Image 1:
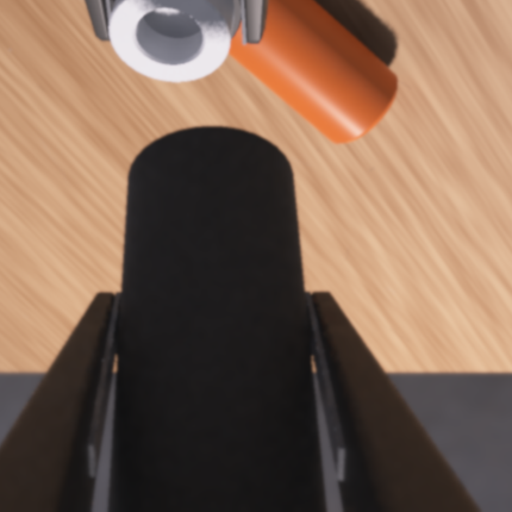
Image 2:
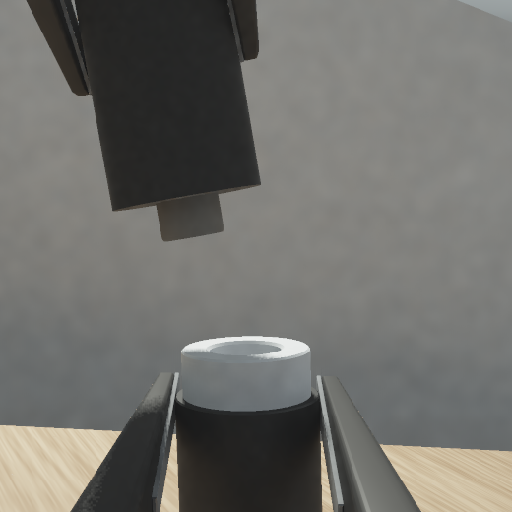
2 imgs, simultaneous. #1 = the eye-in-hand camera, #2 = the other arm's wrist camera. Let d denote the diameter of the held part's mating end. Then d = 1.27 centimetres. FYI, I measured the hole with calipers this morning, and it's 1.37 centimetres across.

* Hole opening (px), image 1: (168, 37)
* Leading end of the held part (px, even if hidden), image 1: (209, 151)
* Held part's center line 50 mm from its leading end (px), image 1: (213, 392)
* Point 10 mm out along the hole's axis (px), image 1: (160, 71)
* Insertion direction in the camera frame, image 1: [0.19, -0.73, 0.65]
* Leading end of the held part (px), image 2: (193, 236)
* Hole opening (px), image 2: (245, 347)
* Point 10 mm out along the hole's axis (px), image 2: (243, 295)
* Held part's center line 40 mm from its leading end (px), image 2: (158, 38)
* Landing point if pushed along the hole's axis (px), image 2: (197, 338)
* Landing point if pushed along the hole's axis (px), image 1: (222, 76)
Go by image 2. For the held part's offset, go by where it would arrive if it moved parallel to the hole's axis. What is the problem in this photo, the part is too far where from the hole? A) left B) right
A
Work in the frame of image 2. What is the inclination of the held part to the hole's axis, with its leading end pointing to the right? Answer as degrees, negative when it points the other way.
8
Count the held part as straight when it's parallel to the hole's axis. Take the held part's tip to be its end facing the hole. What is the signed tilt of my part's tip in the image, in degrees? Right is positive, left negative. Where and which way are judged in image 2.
8°
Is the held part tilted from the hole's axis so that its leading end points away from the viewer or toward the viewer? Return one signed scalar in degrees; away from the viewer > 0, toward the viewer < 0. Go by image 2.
-1
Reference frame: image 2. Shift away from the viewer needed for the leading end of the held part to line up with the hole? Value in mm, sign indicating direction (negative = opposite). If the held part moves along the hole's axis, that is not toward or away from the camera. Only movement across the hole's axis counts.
-11
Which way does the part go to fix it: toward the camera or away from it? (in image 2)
Toward the camera, 11 mm.
